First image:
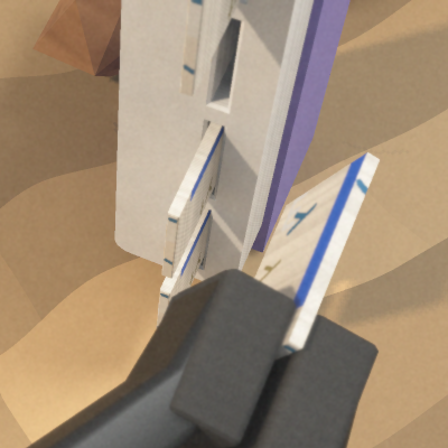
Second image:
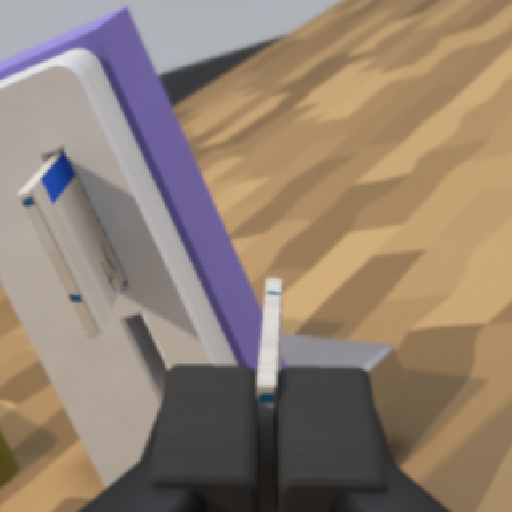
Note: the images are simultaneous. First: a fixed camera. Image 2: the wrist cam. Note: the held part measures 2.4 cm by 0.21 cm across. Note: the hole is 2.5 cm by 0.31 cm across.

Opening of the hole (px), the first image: [224, 66]
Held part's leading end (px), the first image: [330, 182]
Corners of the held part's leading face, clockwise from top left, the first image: [286, 204], [367, 151], [380, 158], [297, 211]
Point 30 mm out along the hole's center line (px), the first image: [152, 215]
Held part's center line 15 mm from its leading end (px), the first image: [295, 265]
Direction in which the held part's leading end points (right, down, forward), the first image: [0.43, -0.82, 0.37]
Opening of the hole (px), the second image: [162, 381]
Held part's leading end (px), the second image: [273, 354]
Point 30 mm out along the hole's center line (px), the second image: [134, 482]
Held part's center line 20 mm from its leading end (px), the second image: [269, 424]
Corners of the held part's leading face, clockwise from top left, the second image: [266, 278], [281, 278], [280, 427], [266, 426]
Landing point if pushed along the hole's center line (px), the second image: [276, 306]
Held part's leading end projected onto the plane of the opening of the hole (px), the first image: [369, 92]
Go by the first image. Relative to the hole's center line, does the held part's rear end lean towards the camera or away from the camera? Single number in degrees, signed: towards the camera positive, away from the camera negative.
0
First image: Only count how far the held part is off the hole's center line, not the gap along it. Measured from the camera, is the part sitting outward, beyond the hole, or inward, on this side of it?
Inward
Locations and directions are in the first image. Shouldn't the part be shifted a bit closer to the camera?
No
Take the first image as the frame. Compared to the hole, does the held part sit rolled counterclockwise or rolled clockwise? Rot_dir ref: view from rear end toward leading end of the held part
Clockwise
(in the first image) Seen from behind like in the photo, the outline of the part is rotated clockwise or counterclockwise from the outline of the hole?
clockwise
